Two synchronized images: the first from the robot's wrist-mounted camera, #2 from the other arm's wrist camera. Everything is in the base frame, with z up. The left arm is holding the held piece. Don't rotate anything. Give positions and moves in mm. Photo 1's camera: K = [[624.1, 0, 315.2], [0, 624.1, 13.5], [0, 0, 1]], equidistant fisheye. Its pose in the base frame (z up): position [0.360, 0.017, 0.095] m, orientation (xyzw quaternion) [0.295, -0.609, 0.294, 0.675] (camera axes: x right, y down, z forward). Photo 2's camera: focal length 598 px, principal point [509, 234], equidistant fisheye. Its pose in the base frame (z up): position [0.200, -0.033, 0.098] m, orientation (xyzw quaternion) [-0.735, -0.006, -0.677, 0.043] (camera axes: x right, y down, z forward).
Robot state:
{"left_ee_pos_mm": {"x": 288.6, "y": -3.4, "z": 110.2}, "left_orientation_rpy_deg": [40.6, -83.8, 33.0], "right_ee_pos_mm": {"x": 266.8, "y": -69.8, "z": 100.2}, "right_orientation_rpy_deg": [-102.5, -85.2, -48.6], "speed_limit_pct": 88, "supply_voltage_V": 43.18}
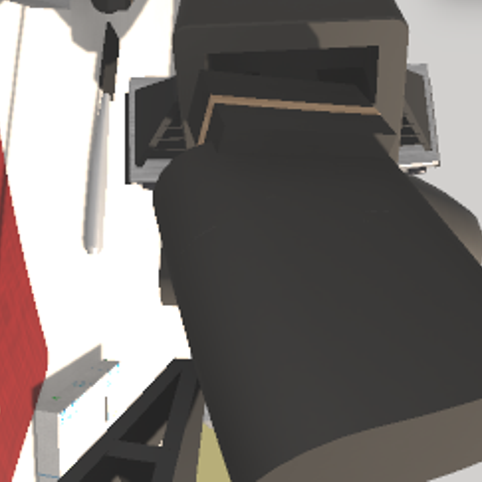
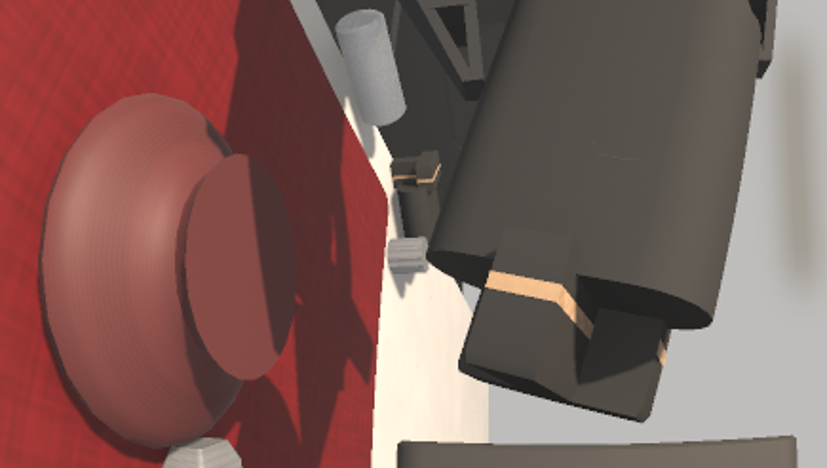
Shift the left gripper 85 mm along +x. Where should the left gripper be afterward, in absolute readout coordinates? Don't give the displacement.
{"x": 373.6, "y": -3.4, "z": 110.2}

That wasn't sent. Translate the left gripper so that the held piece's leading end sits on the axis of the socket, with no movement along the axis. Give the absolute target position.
{"x": 287.9, "y": -3.5, "z": 116.9}
